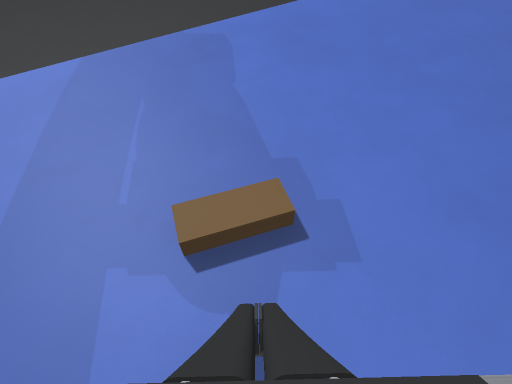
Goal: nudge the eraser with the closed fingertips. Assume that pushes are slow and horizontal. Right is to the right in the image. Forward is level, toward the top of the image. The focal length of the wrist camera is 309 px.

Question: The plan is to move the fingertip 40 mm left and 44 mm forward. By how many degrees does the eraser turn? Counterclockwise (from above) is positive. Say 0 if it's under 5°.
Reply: -24

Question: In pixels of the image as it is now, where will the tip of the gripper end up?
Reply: [179, 231]
